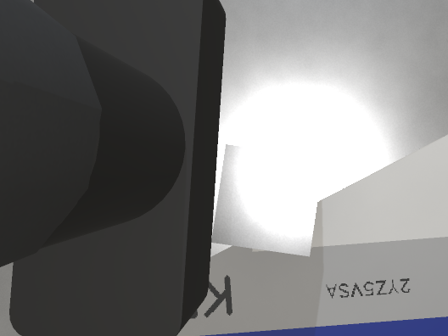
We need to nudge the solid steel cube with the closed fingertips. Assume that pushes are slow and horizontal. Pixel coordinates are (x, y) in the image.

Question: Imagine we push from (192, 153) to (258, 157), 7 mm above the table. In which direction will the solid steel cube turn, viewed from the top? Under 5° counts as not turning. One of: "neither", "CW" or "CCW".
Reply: CW
